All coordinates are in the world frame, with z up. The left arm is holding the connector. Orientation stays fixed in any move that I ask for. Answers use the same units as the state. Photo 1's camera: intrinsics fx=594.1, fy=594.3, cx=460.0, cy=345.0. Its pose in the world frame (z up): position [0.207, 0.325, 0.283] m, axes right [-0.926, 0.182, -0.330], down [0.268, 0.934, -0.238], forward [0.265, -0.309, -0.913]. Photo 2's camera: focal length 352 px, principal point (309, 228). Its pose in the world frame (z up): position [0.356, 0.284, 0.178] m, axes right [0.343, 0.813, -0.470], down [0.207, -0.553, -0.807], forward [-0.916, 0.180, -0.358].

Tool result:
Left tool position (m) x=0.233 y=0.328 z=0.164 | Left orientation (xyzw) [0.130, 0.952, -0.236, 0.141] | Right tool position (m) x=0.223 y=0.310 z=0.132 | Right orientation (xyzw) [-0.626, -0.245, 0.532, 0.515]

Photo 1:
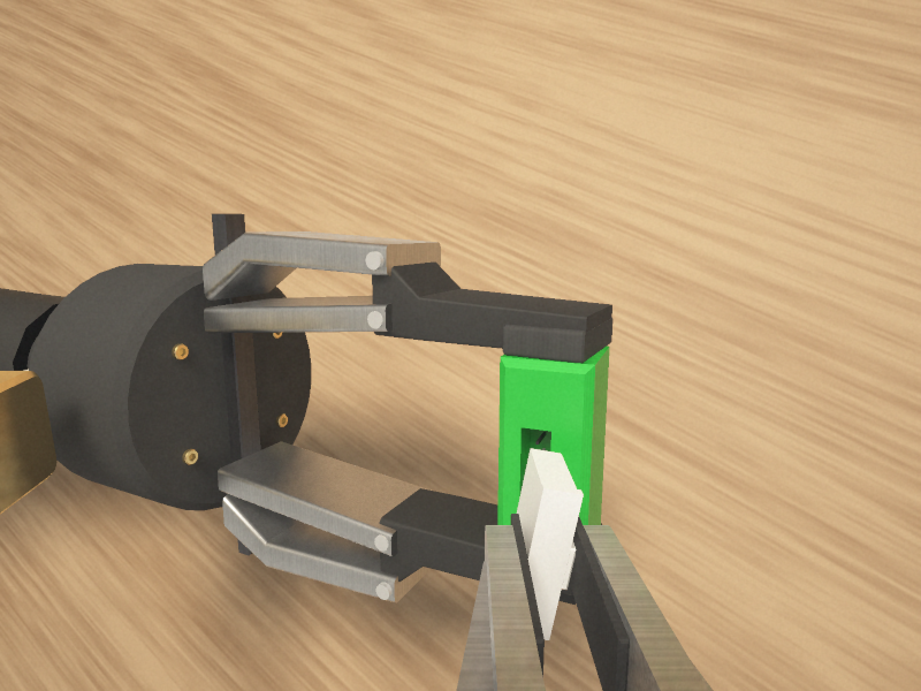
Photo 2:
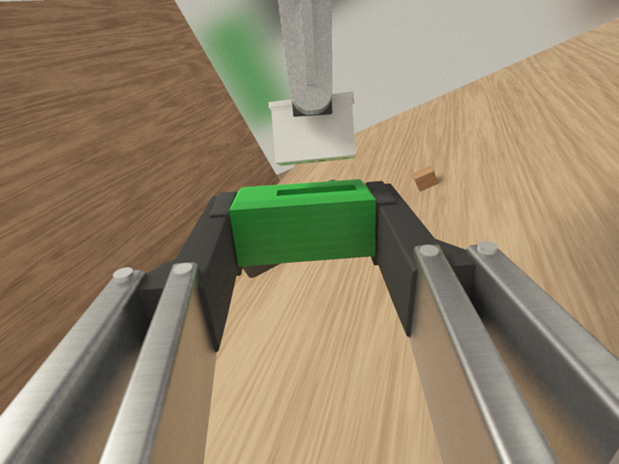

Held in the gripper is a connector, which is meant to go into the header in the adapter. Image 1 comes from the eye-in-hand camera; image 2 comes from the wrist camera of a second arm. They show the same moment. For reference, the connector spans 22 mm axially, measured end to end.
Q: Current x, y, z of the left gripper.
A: x=0.233 y=0.328 z=0.164
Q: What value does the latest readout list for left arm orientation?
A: [0.130, 0.952, -0.236, 0.141]
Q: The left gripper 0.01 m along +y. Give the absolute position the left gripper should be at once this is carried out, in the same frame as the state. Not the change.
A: x=0.233 y=0.338 z=0.164
